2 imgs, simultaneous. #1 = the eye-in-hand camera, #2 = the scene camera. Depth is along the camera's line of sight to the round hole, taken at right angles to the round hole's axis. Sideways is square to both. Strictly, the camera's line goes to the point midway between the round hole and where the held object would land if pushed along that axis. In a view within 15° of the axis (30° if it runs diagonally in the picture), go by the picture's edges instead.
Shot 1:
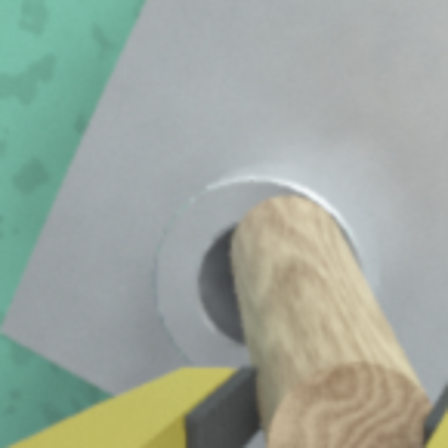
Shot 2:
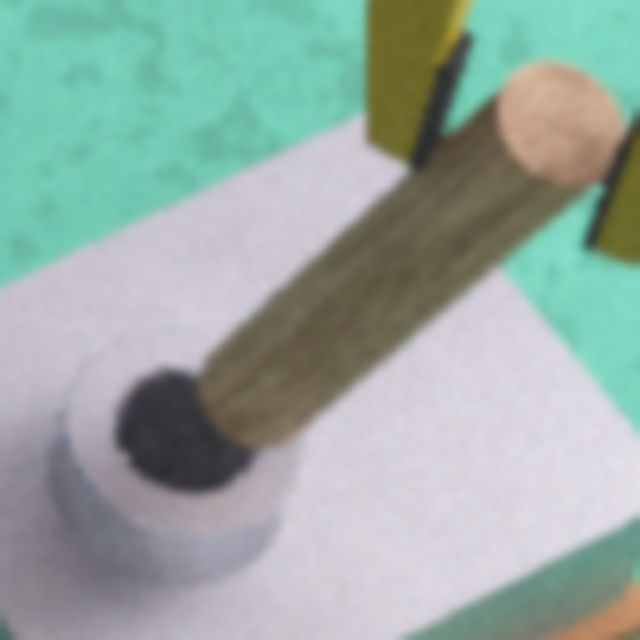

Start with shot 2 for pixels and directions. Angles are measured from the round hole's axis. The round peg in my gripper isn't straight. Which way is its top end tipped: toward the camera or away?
Toward the camera.

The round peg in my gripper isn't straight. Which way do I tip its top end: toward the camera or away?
Away from the camera.

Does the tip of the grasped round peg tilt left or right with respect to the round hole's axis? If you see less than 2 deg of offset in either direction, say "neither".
left

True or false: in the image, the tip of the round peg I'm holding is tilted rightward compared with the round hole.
False

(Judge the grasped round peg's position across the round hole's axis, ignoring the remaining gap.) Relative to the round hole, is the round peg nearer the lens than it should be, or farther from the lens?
Farther

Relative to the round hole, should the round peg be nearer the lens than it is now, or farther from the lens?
Nearer

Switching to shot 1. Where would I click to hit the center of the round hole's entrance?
(258, 287)

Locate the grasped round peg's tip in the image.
(287, 252)

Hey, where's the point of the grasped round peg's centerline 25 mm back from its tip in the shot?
(301, 293)

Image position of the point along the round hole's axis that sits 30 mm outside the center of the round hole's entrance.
(212, 340)

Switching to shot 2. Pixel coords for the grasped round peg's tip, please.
(255, 392)

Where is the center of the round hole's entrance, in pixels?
(186, 429)

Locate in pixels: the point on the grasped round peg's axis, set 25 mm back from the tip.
(337, 320)

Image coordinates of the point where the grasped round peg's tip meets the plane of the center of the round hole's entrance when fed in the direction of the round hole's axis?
(246, 414)

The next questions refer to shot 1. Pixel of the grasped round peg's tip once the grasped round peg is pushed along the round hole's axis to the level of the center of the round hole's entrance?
(294, 243)

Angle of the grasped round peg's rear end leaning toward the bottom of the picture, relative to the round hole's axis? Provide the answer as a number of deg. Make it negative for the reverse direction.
1

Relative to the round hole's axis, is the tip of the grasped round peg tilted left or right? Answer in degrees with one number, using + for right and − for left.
-15

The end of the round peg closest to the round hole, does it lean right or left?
It leans left.
